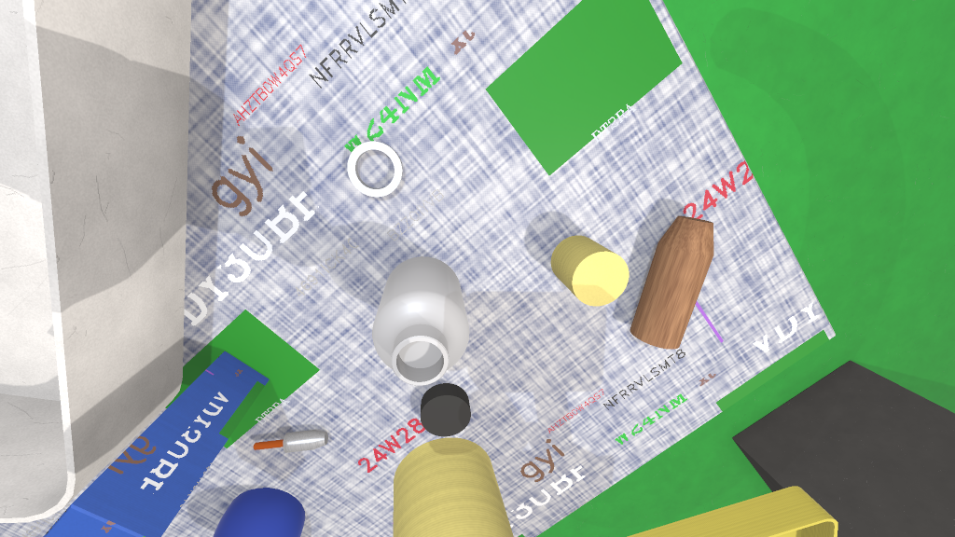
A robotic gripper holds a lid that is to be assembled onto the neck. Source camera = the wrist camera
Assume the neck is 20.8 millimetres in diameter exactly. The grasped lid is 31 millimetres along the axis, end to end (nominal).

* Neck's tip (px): [420, 361]
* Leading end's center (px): [443, 477]
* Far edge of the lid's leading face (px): [443, 513]
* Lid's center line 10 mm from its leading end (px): [448, 511]
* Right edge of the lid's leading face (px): [491, 470]
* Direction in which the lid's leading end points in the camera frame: [-0.17, -0.31, 0.93]
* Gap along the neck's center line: 39.3 mm
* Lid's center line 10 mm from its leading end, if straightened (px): [445, 512]
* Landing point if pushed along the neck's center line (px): [439, 386]
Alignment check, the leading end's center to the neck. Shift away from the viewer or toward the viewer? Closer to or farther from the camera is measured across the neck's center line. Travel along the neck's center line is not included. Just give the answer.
Toward
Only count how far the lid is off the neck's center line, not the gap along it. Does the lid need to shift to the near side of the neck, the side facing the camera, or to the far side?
near
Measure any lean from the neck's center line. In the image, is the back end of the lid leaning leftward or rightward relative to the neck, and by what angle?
Rightward, 5°
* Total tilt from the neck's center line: 5°
